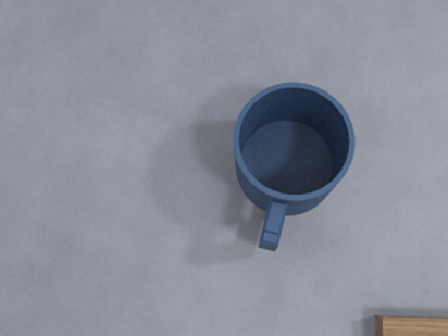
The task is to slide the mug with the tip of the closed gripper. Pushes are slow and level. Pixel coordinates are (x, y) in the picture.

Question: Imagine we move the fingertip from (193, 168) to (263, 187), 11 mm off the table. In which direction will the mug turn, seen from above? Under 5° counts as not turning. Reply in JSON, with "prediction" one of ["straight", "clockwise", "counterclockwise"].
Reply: {"prediction": "counterclockwise"}
